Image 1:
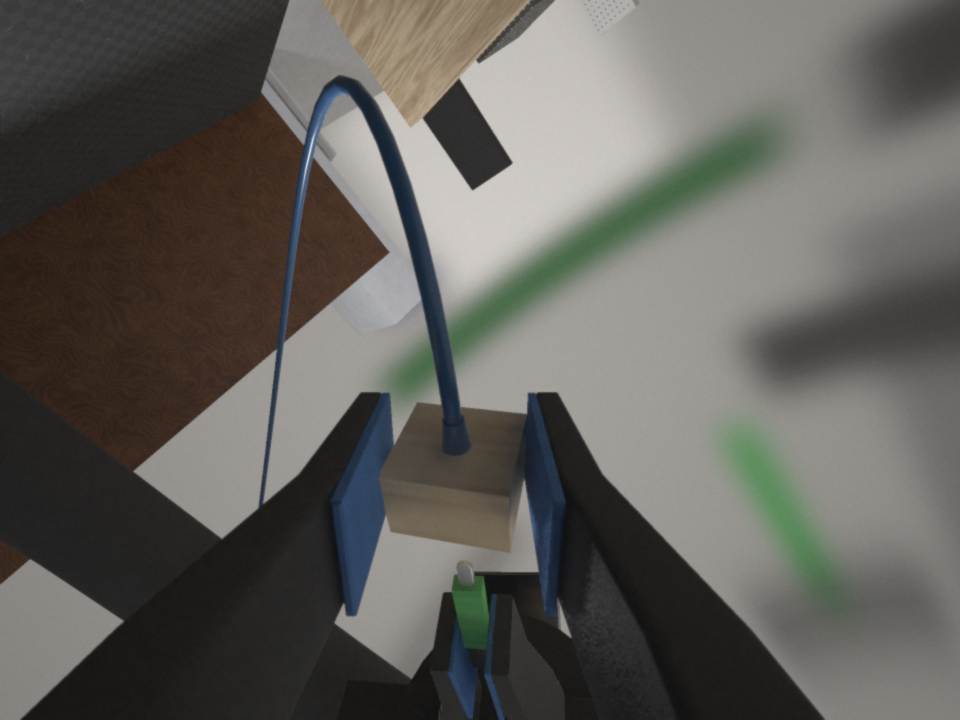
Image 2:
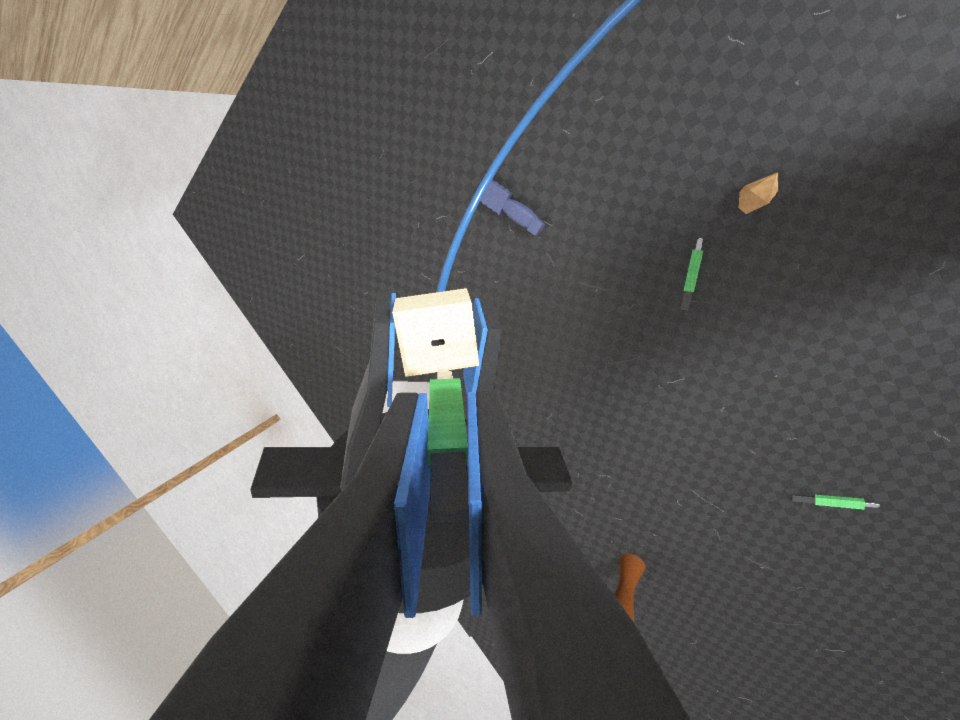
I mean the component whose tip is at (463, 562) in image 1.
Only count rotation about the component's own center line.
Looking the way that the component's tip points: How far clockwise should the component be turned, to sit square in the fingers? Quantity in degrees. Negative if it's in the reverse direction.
0
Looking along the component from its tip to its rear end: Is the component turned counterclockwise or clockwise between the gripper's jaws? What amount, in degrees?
0 degrees
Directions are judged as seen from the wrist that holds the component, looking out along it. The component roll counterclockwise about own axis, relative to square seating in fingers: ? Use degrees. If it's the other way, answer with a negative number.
0
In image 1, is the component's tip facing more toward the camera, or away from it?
toward
